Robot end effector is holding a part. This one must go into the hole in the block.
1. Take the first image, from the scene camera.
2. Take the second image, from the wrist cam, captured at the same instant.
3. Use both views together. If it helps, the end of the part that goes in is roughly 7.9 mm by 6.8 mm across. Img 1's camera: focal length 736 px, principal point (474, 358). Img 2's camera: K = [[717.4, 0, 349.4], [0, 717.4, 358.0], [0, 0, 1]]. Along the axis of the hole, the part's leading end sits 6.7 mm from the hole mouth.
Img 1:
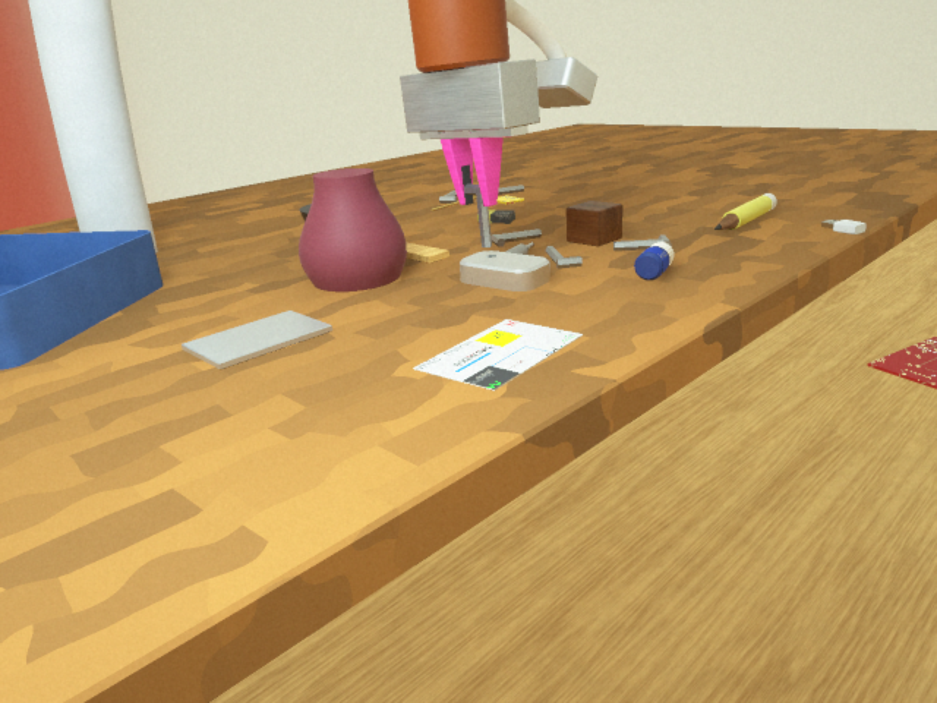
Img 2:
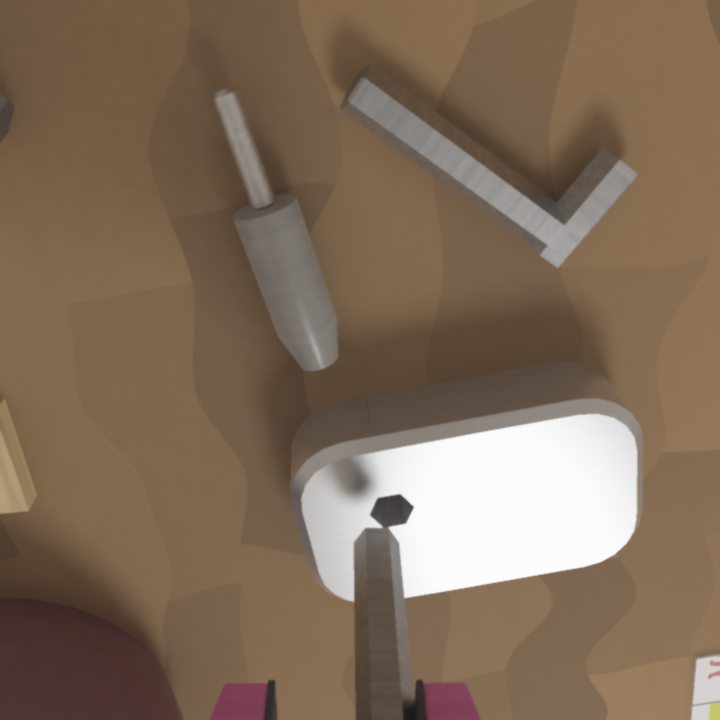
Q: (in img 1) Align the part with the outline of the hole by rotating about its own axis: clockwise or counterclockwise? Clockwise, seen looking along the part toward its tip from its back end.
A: counterclockwise
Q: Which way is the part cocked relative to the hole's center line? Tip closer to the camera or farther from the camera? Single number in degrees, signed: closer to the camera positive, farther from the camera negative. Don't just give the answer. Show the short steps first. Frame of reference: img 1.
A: If it were straight, the part would be seen about 76° from end-on
It's seen about 78° from end-on
Its back end leans 78 - 76 = 2° farther from the camera, so its tip points closer to the camera
Answer: +2
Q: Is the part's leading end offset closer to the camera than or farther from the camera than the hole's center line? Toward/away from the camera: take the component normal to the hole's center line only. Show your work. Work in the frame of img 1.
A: Img 1: tip at (487, 246), hole at (491, 256)
Img 2: tip at (376, 540), hole at (392, 511)
Let g be the gap along the axis, d the offset away from img 1's camera, and s the offset to the right in img 1
s ≈ -2.8 mm
In img 1 it looks 7.0 mm out along the axis: 0.97 g + 0.26 d = 7.0
In img 2 it looks 4.5 mm out along the axis: 0.65 g - 0.59 d - 0.47 s = 4.5
Solving: g = 6.7 mm, d = 2.0 mm
Answer: farther
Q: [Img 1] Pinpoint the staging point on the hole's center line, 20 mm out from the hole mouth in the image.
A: (489, 229)
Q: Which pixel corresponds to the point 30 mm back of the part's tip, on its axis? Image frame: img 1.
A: (482, 205)
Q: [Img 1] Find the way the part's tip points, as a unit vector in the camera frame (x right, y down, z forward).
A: [0.11, 0.93, 0.35]
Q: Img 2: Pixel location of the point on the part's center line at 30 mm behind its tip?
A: (384, 697)
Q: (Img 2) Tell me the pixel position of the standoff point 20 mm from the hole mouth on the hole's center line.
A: (406, 595)
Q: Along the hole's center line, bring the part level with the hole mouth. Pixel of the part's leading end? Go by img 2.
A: (373, 514)
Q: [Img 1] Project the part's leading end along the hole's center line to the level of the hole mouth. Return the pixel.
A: (487, 255)
